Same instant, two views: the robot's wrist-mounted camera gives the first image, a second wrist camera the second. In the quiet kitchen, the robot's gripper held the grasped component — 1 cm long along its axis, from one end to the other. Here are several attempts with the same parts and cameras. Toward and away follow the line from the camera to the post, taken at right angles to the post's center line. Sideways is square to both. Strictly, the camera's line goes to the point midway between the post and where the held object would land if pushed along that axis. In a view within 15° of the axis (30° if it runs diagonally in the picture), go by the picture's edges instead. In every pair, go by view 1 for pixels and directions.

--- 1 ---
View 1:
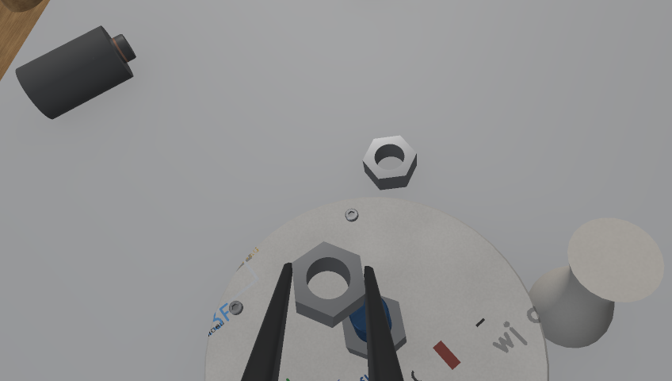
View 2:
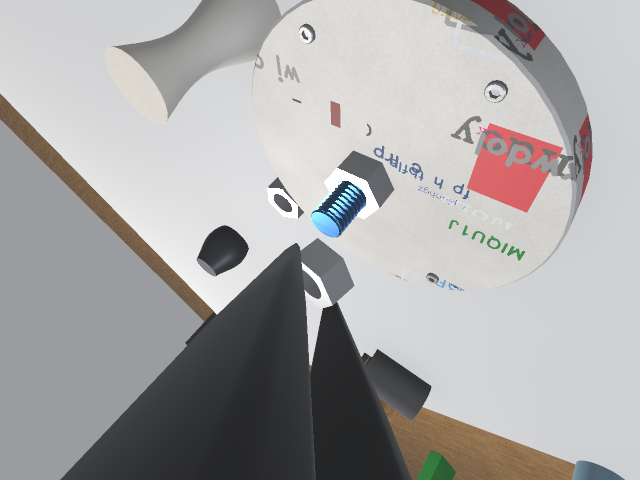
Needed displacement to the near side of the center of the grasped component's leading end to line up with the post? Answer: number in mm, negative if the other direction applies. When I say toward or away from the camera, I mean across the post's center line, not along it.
9
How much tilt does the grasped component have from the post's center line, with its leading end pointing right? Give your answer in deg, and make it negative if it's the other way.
-10
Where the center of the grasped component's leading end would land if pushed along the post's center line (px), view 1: (330, 296)
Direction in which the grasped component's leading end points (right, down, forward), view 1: [-0.03, 0.52, 0.86]

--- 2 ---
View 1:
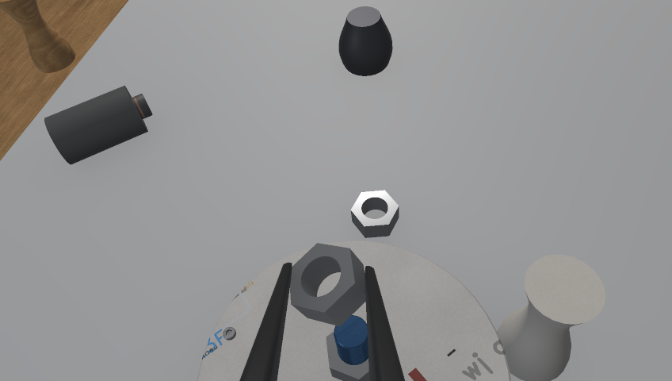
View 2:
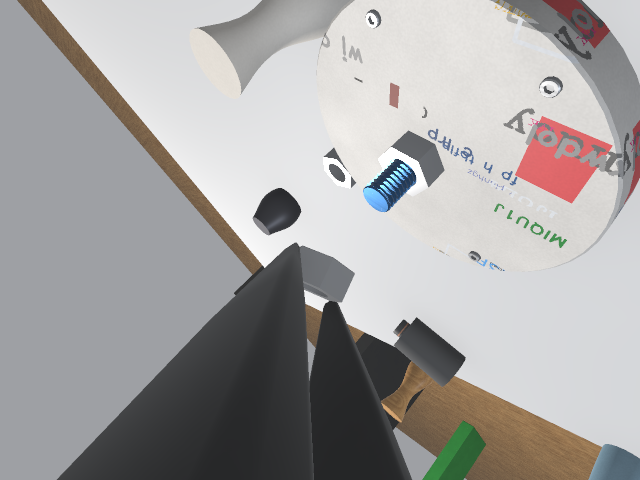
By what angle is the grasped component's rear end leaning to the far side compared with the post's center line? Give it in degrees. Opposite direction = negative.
4
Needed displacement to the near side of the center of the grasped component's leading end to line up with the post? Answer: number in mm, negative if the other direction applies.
1
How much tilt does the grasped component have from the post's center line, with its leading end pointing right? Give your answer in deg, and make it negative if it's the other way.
19
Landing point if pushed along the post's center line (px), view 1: (344, 329)
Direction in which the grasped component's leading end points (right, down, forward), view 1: [0.42, 0.56, 0.72]

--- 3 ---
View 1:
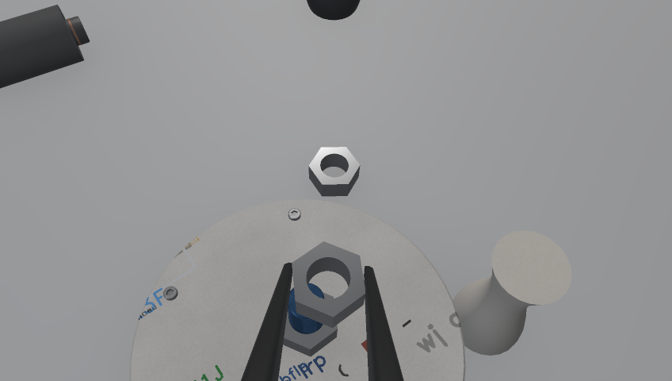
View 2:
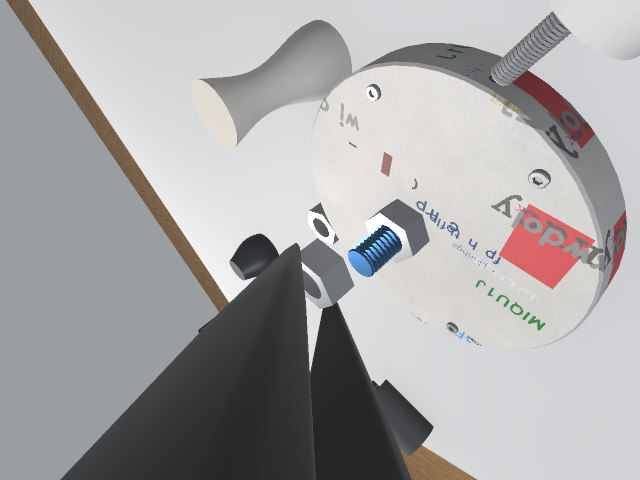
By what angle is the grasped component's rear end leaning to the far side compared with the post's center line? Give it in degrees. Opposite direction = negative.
0
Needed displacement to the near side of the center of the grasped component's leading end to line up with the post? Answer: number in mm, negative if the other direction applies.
-1
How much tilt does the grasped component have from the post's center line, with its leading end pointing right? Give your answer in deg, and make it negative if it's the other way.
0
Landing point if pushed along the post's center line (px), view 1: (327, 302)
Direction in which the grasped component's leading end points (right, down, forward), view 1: [-0.03, 0.52, 0.86]

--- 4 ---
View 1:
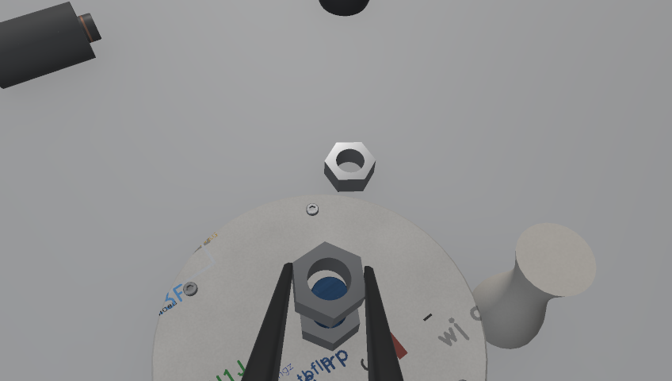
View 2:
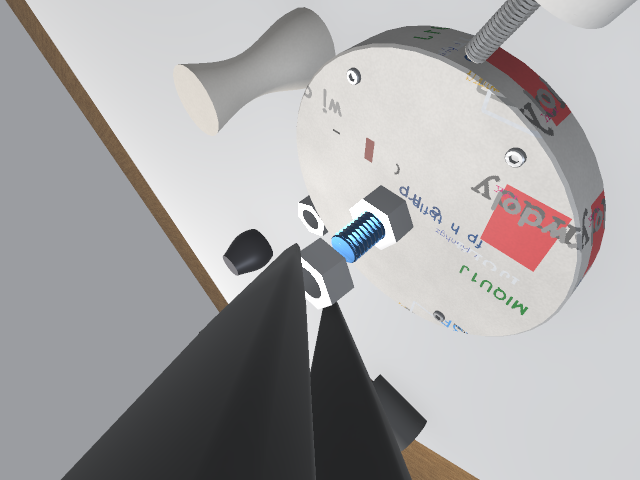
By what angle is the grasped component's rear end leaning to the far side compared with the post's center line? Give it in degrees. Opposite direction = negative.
-2
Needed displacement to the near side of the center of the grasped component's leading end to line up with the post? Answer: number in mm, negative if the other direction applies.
-2
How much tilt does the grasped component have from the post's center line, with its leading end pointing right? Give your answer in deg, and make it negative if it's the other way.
-4
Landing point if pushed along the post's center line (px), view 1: (325, 299)
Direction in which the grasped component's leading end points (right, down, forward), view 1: [-0.10, 0.48, 0.87]

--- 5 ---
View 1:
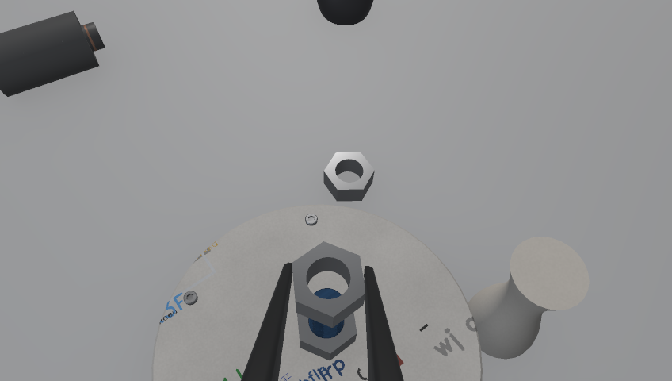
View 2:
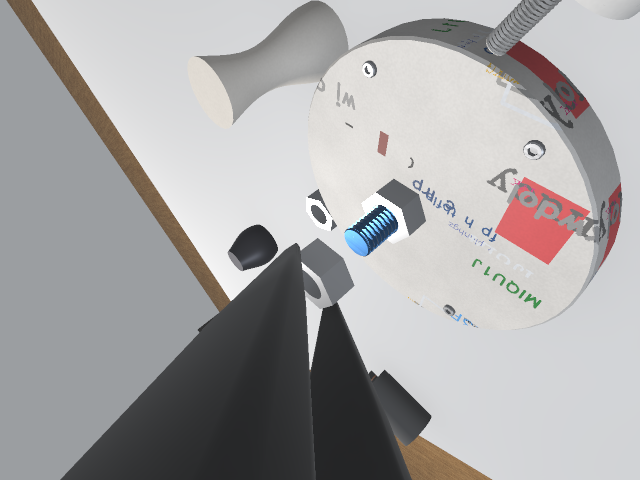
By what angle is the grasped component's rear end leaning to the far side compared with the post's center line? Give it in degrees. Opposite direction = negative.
0
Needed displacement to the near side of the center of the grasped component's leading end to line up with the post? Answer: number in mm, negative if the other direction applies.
0
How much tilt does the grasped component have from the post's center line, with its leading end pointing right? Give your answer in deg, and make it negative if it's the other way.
0
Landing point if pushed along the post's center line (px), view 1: (327, 305)
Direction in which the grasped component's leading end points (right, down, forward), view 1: [-0.03, 0.52, 0.86]
